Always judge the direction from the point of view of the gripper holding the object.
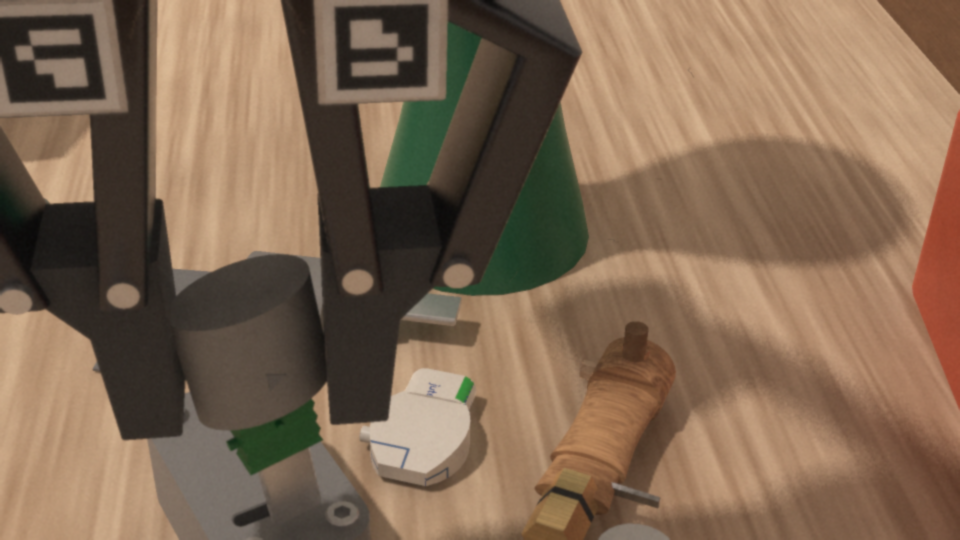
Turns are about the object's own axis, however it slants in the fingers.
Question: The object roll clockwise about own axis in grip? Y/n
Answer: No

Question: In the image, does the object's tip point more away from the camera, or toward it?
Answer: Away

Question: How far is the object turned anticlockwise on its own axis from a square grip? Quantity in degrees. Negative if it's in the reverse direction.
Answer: 24
